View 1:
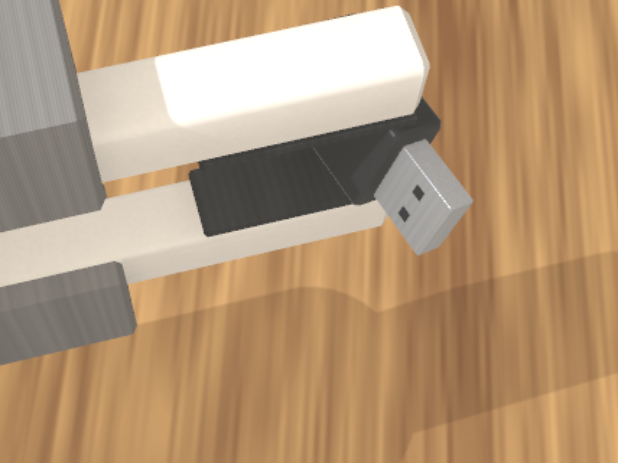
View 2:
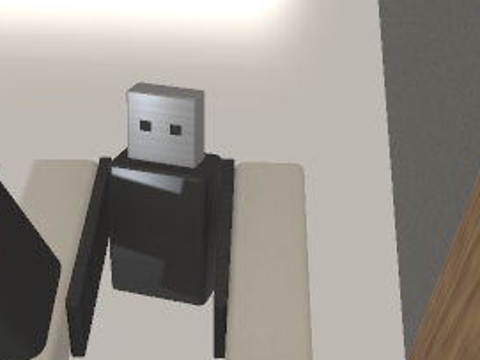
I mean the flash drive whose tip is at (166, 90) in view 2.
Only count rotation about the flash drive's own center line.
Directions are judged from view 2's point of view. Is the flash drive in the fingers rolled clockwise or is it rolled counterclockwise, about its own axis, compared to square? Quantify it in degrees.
Clockwise, 18 degrees
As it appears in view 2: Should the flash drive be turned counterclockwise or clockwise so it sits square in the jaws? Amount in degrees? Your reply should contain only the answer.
Counterclockwise, 18 degrees
